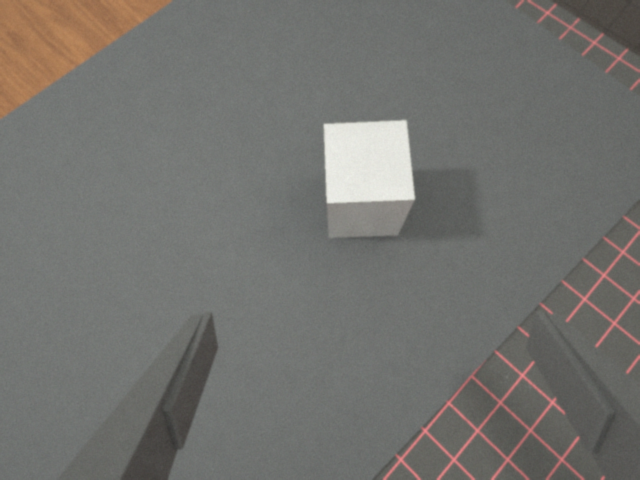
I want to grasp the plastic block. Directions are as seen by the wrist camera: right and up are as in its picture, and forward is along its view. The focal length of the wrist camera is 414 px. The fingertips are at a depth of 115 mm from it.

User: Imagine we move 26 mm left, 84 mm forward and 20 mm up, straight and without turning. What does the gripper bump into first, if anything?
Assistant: Nothing

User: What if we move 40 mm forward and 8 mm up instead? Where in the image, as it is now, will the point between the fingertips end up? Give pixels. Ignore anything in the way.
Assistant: (357, 284)

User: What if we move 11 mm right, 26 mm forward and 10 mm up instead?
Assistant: (394, 284)

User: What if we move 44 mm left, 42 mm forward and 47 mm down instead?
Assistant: (241, 430)

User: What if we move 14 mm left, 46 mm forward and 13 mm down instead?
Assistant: (319, 338)

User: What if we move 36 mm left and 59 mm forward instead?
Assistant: (268, 299)

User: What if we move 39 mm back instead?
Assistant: (397, 375)

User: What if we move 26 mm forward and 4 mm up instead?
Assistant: (361, 301)
